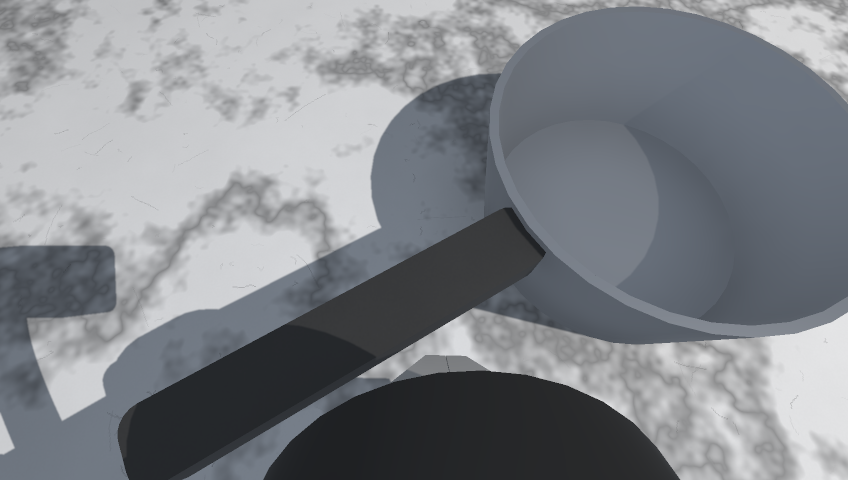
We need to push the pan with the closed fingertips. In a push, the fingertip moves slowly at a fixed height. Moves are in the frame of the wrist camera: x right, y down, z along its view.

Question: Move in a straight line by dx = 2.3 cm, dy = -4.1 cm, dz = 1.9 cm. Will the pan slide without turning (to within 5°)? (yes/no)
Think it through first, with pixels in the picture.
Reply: The push goes from [445, 361] to [507, 227].
In the picture, it goes mostly up.
The center of mass is at [618, 200]. Projected to the push's height, it's at [654, 162].
The push's line passes left of the center of mass.
Pushing up, left of the center of mass, turns it clockwise.
Answer: no

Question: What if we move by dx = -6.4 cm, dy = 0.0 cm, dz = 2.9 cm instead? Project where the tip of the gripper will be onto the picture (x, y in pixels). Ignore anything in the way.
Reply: [271, 338]

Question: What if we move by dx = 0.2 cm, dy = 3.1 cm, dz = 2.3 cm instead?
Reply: [446, 427]
